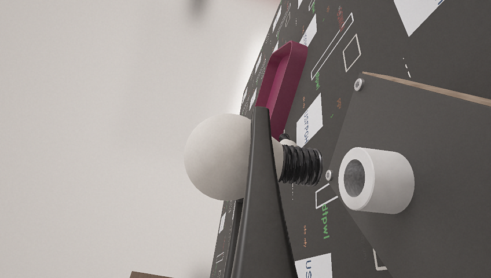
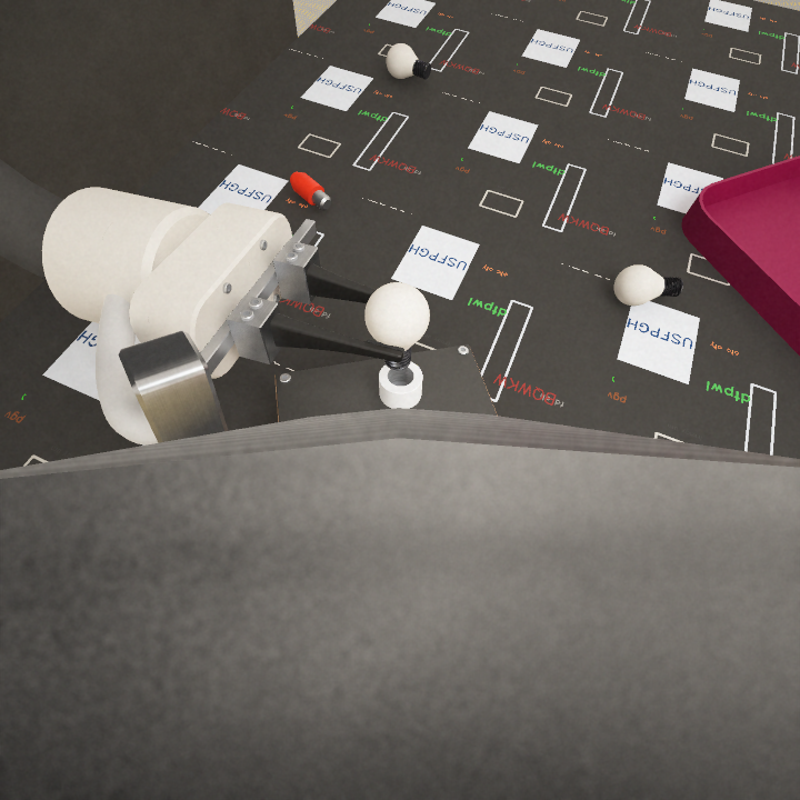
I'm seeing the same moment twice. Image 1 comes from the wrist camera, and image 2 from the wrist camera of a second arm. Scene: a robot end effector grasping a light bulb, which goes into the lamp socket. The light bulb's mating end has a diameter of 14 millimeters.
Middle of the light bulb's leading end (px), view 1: (315, 167)
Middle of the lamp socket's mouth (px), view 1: (353, 178)
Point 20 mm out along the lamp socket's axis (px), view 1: (303, 172)
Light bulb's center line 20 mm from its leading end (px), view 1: (260, 160)
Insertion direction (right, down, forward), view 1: [0.99, 0.12, 0.11]
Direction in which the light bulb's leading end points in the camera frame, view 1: [0.98, 0.14, 0.13]
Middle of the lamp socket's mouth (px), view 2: (400, 375)
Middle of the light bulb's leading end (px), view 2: (397, 360)
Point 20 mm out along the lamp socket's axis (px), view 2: (400, 350)
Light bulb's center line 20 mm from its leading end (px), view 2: (397, 333)
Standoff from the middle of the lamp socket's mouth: 17.3 mm
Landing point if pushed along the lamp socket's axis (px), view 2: (397, 381)
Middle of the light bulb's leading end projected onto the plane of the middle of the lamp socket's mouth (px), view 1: (359, 172)

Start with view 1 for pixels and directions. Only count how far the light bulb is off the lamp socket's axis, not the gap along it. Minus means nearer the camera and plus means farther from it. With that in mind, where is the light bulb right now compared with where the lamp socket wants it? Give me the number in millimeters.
-3.9 mm

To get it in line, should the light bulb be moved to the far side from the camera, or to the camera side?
To the far side from the camera, 3.9 mm.

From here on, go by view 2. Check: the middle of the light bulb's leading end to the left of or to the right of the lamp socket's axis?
Left

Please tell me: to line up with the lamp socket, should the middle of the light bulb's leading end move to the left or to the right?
Right
